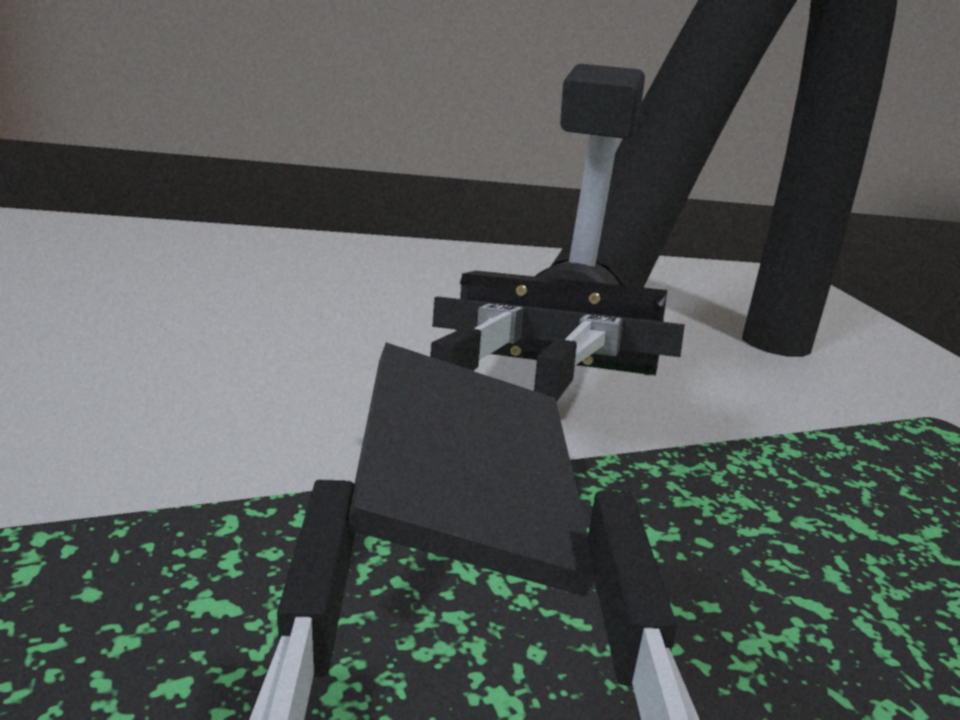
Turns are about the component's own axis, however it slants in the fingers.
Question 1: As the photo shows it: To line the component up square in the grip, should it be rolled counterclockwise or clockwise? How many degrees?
Counterclockwise, 18°
